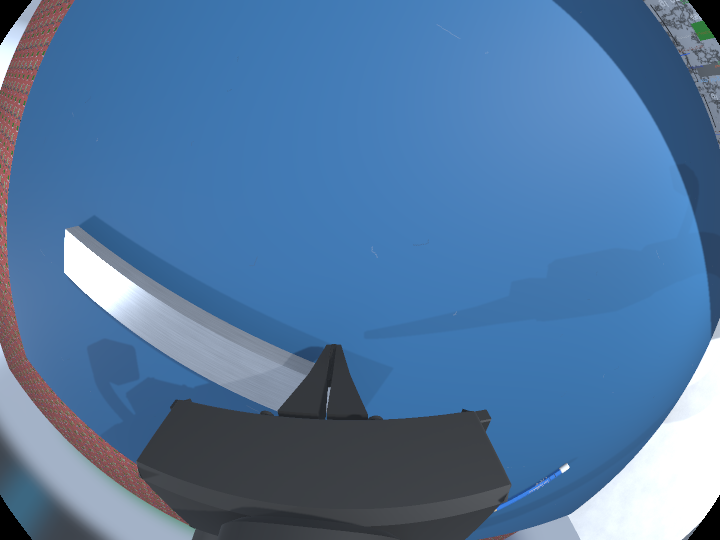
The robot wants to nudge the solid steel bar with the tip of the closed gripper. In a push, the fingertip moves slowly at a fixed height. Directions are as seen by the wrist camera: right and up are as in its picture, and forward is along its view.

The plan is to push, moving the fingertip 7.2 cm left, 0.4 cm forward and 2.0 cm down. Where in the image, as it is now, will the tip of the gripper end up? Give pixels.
(224, 369)

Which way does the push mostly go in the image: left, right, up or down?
left

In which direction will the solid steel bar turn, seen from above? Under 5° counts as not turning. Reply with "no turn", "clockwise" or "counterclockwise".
clockwise
